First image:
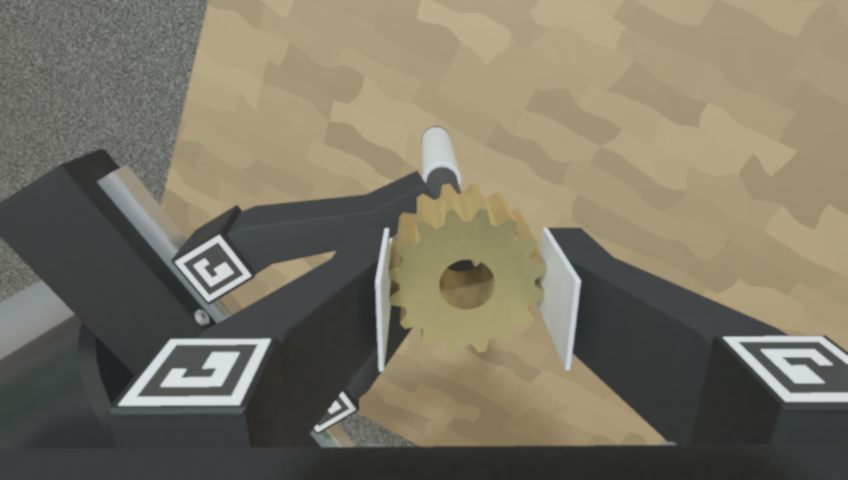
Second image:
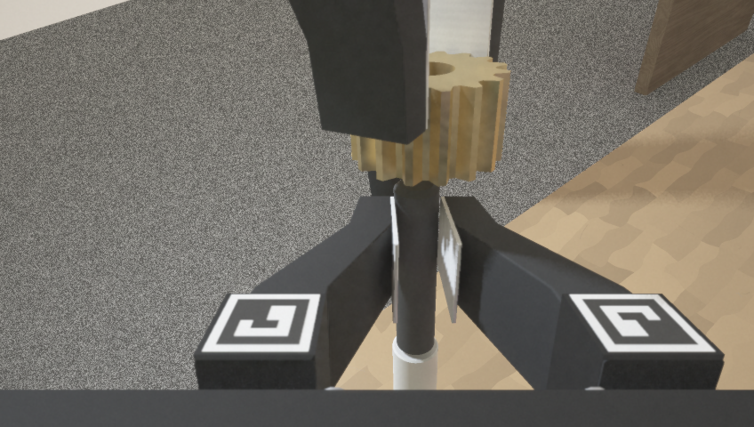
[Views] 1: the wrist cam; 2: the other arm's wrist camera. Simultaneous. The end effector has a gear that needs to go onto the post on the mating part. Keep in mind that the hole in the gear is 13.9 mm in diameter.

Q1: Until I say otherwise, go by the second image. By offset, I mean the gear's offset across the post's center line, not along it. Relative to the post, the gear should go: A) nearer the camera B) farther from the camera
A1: A

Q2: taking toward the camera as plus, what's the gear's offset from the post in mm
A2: -2.0 mm

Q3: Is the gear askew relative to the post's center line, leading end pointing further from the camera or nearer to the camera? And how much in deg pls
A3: 0.0 degrees
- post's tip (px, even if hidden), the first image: (449, 235)
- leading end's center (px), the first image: (460, 249)
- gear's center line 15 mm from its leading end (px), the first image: (464, 271)
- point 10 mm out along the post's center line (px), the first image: (451, 248)
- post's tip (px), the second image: (416, 182)
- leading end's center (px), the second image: (425, 152)
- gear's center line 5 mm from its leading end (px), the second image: (425, 135)
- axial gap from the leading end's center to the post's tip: 8.1 mm
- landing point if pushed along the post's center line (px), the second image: (425, 179)
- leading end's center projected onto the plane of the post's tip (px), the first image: (458, 239)
